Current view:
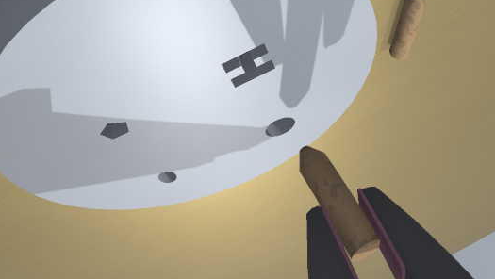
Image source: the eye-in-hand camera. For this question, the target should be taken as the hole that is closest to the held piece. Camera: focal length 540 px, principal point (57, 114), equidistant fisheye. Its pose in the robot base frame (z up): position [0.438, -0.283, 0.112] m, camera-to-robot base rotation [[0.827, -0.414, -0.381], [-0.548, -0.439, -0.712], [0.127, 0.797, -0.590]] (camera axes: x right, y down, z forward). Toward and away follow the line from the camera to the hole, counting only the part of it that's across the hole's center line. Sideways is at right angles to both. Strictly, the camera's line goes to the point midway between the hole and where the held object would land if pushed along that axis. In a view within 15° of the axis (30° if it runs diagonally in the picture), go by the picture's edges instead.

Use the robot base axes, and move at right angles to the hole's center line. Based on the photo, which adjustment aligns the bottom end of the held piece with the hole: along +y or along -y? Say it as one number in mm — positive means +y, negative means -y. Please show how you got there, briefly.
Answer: Move right ≈ -3.5 mm, along [1.00, -0.02, 0.00]
Move to the far side ≈ -0.7 mm, along [-0.02, -1.00, 0.00]
y: -3.5 × -0.02 + -0.7 × -1.0 = 0.8 mm
Answer: 0.8
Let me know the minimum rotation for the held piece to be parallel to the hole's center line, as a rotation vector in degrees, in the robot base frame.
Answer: [8, -9, 0]
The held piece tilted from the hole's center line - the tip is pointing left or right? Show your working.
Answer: Tip at (304, 149)
30 mm back along its center line: (361, 242)
If it were straight, that would be at (345, 257)
The difference has a component of 19.8 px right
At about 4.28 px/mm, that's 19.8 / 4.28 = 4.6 mm
Its tail end leans asin(4.6 / 30) = 9° that way, so its tip points left
Answer: Left
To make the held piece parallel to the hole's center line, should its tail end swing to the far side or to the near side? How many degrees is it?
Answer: Far side, 8°
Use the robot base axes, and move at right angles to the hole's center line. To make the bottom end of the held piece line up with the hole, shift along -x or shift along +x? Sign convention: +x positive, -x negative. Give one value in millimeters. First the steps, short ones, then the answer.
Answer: Move right ≈ -3.5 mm, along [1.00, -0.02, 0.00]
Move to the far side ≈ -0.7 mm, along [-0.02, -1.00, 0.00]
x: -3.5 × 1.0 + -0.7 × -0.02 = -3.5 mm
Answer: -3.5
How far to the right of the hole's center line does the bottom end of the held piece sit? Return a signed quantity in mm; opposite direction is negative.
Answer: 3.5
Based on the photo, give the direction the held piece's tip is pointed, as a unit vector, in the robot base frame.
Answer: [-0.16, -0.14, -0.98]
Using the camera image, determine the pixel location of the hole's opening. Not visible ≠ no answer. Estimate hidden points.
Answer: (280, 127)
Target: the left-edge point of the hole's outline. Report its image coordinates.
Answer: (265, 133)
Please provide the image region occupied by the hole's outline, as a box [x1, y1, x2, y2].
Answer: [265, 117, 295, 136]
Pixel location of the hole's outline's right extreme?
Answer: (294, 120)
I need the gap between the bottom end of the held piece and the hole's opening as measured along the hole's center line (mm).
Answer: 8.5 mm
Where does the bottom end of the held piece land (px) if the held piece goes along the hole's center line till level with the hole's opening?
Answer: (292, 122)
